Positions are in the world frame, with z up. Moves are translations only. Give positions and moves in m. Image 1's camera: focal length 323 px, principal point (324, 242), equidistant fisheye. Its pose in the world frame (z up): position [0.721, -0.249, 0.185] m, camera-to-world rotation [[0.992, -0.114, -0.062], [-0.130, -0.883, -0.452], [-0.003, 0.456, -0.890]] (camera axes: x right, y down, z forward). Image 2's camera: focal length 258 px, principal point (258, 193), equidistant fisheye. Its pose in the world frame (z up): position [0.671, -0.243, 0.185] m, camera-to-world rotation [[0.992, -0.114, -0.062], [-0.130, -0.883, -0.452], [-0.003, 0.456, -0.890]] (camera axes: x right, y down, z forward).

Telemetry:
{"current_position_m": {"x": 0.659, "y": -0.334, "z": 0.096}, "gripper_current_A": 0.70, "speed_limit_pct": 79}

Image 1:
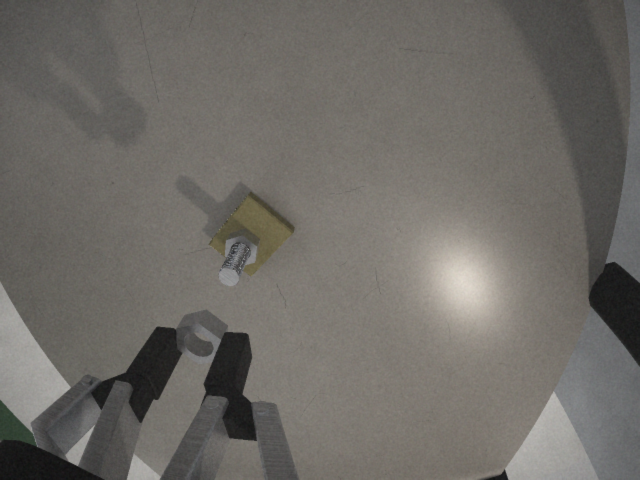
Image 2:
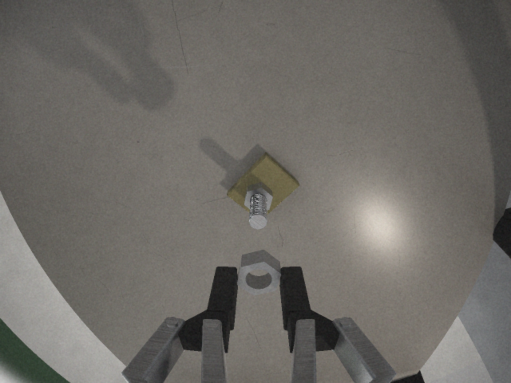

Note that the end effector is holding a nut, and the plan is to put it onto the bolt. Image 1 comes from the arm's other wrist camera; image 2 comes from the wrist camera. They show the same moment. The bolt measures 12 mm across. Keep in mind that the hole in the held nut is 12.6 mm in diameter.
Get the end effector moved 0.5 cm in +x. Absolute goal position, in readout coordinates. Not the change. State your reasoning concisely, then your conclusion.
Now at {"x": 0.659, "y": -0.334, "z": 0.096}
Move by {"x": 0.005, "y": 0.000, "z": 0.000}
x: 0.659 + 0.005 = 0.664
y: -0.334 + 0.000 = -0.334
z: 0.096 + 0.000 = 0.096
So: {"x": 0.664, "y": -0.334, "z": 0.096}

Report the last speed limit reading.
79%
